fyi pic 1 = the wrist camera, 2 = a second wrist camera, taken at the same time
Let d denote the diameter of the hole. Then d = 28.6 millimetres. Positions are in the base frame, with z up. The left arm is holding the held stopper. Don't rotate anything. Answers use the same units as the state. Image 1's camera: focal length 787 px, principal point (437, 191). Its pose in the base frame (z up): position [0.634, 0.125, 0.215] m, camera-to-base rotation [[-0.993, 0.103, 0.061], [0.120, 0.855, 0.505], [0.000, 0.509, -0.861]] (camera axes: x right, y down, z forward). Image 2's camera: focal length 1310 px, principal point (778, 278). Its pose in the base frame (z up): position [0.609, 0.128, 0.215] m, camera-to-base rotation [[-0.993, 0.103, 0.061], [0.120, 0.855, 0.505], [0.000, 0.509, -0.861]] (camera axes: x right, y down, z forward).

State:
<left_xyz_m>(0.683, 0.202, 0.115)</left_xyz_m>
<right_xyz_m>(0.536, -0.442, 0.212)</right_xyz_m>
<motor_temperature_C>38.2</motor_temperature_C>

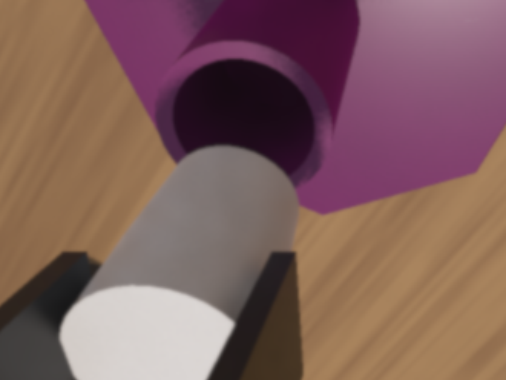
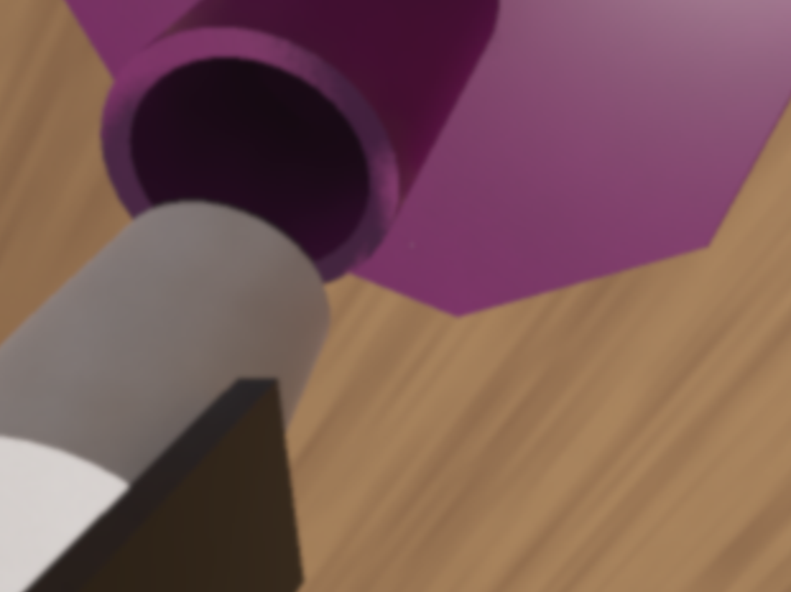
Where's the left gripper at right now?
(0.683, 0.202, 0.115)

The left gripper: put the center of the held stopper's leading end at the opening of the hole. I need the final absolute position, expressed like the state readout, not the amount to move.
(0.682, 0.194, 0.099)
